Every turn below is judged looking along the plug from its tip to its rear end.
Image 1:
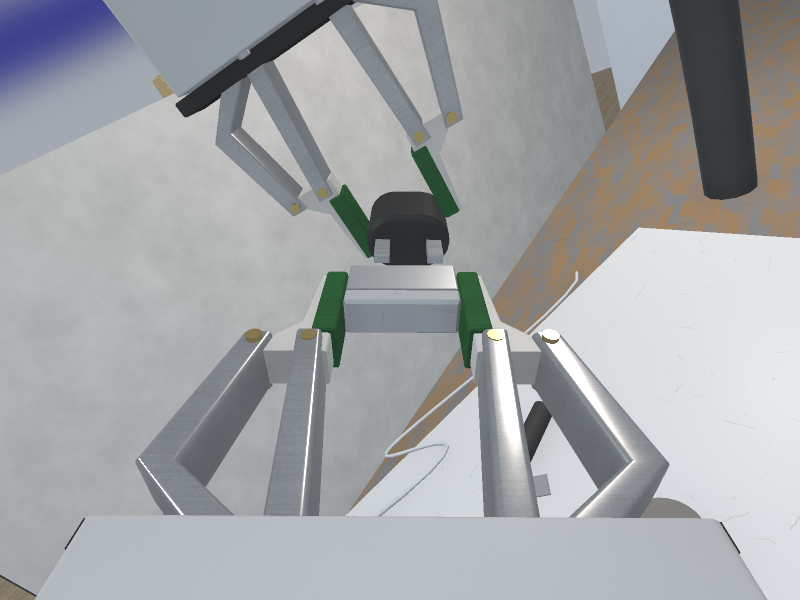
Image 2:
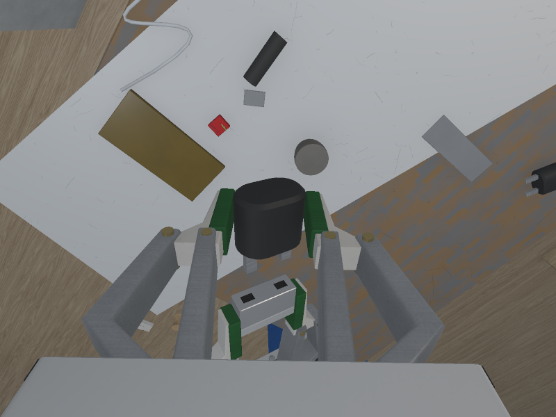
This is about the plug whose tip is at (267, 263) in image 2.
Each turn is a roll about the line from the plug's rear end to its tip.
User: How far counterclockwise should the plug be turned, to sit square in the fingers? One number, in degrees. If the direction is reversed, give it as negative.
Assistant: +30
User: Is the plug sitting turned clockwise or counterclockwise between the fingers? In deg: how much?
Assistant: clockwise, 30°
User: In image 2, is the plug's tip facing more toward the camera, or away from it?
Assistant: away
